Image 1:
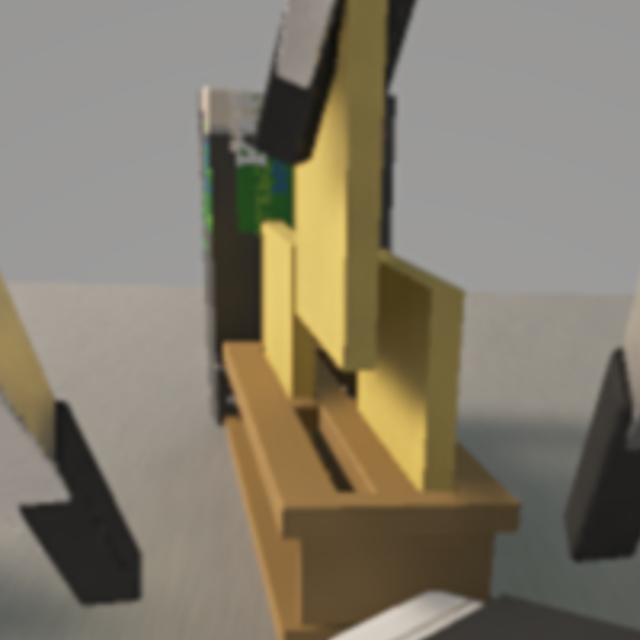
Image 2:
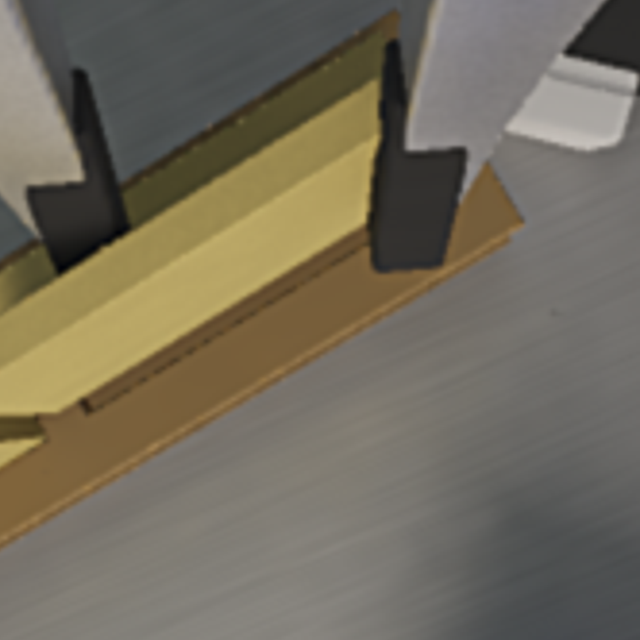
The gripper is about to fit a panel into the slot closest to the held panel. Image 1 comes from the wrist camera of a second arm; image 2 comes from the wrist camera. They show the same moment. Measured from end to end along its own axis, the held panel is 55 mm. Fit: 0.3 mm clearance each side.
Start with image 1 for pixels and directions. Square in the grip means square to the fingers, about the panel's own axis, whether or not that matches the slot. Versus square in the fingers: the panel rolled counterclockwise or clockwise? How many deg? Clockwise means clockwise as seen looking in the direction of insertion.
26° counterclockwise
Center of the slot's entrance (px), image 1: (328, 443)
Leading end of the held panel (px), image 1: (329, 337)
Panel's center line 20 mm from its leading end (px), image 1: (331, 224)
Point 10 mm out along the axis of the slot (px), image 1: (329, 392)
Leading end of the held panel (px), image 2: (239, 278)
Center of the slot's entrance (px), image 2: (253, 289)
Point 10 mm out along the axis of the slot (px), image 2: (247, 284)
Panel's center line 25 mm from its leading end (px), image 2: (217, 260)
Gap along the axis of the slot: 20 mm
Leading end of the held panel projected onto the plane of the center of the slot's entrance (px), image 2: (253, 290)
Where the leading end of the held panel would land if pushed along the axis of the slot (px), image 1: (328, 443)
